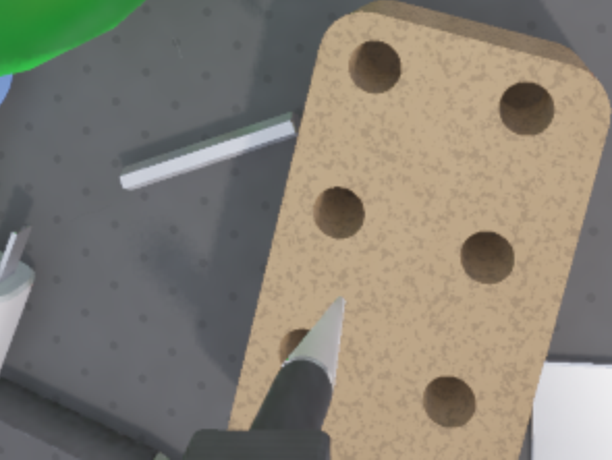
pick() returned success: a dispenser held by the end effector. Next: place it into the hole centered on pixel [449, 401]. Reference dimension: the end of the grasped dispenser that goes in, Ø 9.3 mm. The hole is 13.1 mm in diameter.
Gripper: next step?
Shift the dispenser 27.4 mm right and 37.0 mm to the far side. Then push it straight in.
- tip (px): (340, 301)
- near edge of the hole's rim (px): (454, 376)
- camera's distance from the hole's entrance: 17.9 cm
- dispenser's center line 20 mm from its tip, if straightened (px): (309, 376)
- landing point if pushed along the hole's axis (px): (369, 229)
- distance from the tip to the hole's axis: 46.0 mm
